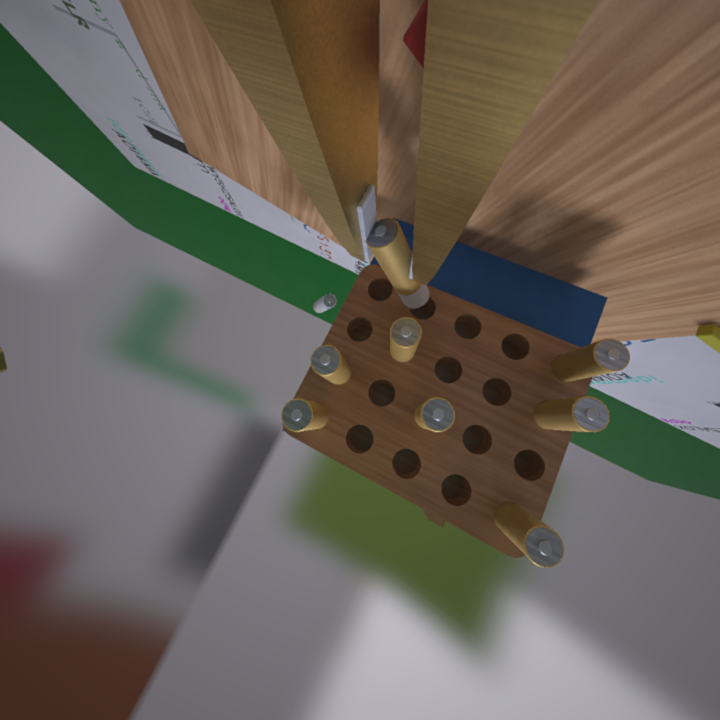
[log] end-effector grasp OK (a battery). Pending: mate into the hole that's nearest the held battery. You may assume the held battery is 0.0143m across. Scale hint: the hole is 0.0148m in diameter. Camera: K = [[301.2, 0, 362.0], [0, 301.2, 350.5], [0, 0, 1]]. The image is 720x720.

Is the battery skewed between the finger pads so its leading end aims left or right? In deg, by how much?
21° right

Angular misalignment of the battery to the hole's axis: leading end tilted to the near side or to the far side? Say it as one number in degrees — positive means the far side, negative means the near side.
-3

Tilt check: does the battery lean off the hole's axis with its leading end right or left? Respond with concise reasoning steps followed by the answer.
Leading end at (416, 296)
50 mm back along its center line: (381, 232)
If it were straight, that would be at (427, 242)
The difference has a component of 48.1 px left
At about 2.67 px/mm, that's 48.1 / 2.67 = 18.0 mm
Its back end leans asin(18.0 / 50) = 21° that way, so its leading end points right
So: right
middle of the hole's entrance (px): (422, 307)
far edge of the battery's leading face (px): (419, 284)
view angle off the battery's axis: 34°
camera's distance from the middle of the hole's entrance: 17.8 cm
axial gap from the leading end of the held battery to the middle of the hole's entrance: 15.9 mm
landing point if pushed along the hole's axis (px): (413, 307)
